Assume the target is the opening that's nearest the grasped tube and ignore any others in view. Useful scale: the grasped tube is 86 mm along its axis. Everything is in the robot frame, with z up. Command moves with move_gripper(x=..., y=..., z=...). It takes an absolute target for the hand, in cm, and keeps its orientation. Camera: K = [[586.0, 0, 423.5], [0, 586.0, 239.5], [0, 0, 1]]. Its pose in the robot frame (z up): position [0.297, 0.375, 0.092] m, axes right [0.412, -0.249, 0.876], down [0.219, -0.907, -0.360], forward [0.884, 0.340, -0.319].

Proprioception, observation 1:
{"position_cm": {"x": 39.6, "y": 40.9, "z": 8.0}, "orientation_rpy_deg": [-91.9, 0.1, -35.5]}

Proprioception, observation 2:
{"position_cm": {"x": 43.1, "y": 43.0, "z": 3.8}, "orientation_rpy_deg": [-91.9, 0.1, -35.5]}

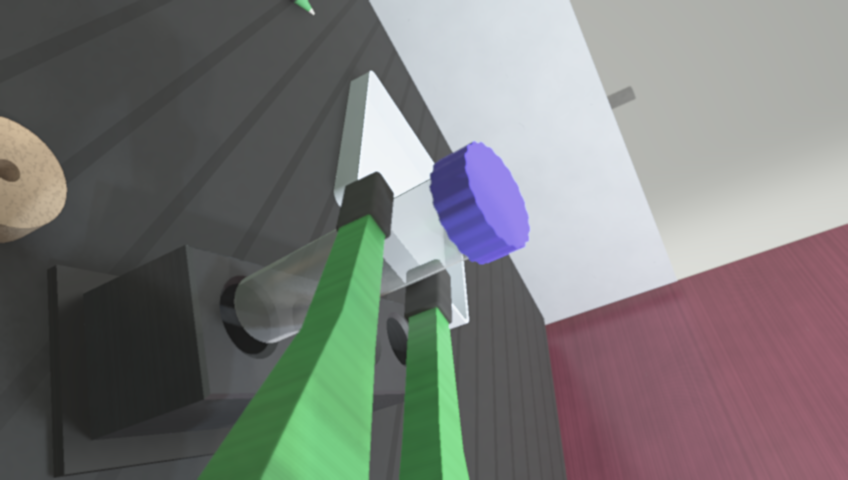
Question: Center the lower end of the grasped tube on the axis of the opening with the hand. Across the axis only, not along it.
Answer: move_gripper(x=43.0, y=42.9, z=3.8)
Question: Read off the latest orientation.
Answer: [-91.9, 0.1, -35.5]
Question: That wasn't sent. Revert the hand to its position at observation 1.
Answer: move_gripper(x=39.6, y=40.9, z=8.0)
